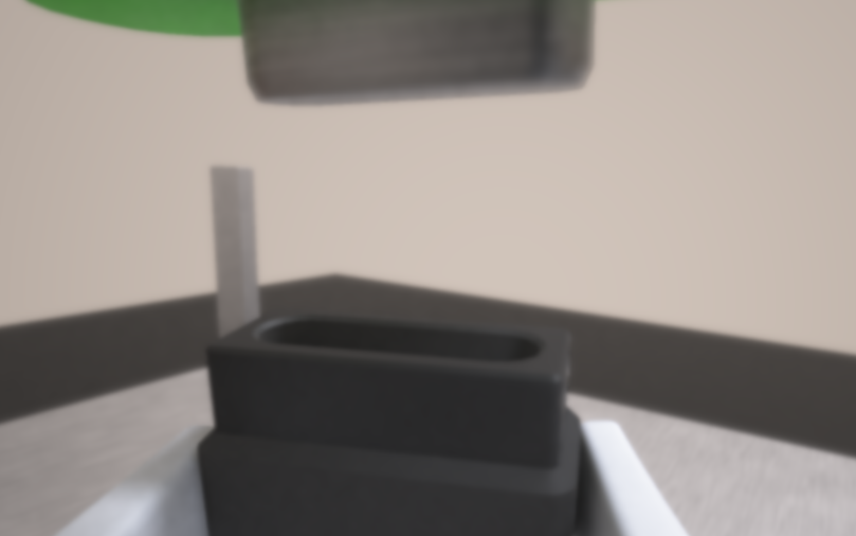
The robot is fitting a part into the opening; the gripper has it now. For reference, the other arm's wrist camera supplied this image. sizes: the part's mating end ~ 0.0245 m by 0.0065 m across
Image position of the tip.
(410, 95)
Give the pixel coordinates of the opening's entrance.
(398, 336)
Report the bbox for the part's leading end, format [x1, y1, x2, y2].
[259, 81, 582, 105]
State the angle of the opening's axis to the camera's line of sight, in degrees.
70.7
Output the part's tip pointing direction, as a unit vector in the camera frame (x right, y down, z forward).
[0.02, 0.97, 0.23]
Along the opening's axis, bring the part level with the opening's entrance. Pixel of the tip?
(415, 371)
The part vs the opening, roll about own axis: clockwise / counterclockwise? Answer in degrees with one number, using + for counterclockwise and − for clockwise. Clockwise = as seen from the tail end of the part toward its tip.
-9.8
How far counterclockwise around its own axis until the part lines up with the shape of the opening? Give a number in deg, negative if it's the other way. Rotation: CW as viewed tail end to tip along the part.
+9.8
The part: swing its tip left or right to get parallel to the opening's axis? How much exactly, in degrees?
2.1° left
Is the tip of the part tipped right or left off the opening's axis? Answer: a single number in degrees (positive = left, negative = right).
-2.1
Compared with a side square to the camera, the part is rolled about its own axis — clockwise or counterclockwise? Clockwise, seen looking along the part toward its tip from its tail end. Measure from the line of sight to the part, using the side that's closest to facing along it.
Clockwise
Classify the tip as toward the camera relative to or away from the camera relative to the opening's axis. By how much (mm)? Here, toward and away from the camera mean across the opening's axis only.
8.3 mm toward
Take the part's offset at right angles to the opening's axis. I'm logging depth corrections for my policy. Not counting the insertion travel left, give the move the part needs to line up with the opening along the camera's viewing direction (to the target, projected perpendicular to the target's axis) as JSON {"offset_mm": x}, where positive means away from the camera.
{"offset_mm": 8.3}
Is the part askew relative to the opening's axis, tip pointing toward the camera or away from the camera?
Toward
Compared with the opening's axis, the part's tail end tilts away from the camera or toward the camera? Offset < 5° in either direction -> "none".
none
